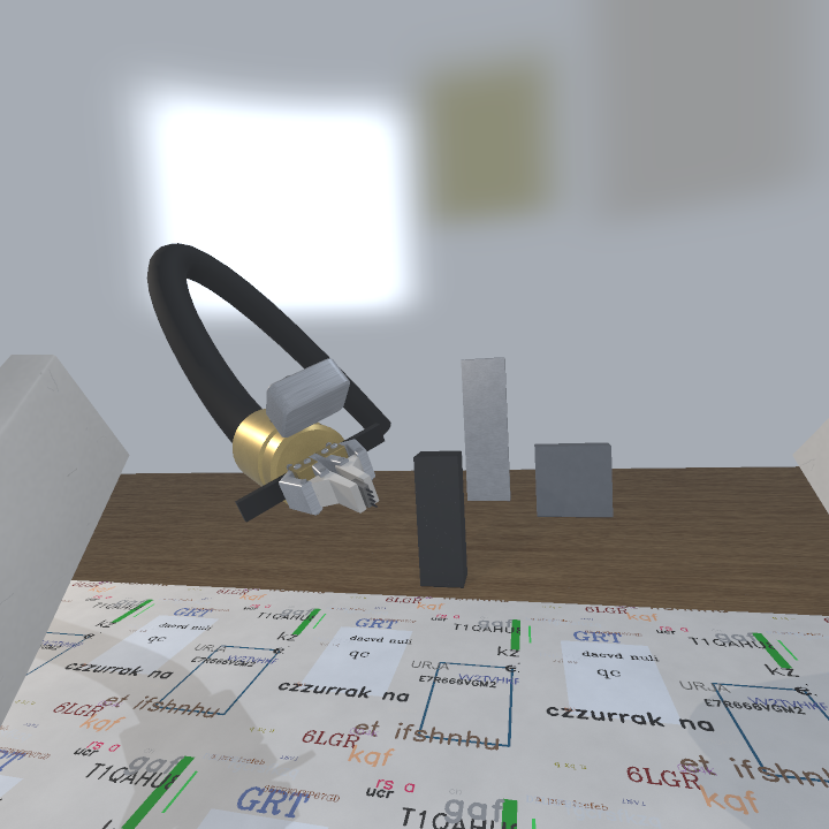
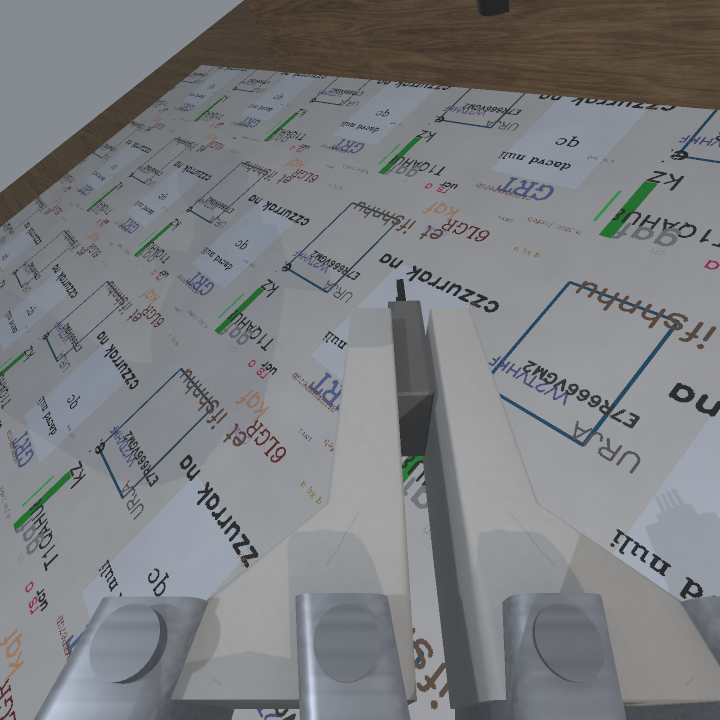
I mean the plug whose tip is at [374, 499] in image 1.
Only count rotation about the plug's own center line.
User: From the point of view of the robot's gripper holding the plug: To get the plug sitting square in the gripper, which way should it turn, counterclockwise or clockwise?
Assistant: Clockwise
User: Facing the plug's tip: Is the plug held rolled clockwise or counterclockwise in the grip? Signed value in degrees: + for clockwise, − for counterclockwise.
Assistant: 2.4
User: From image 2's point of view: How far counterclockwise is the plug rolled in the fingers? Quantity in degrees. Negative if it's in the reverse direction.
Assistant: 2.4
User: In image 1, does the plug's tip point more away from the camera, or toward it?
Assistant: Toward
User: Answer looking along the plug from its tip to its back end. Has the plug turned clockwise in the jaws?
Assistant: Yes
